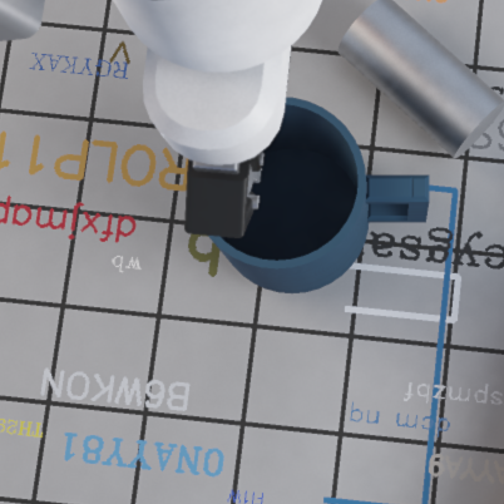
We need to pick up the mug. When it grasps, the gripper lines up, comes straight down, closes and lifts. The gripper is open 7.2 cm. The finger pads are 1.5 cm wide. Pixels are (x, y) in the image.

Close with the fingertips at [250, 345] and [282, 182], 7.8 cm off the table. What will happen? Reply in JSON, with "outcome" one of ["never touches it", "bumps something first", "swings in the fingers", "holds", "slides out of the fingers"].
{"outcome": "holds"}
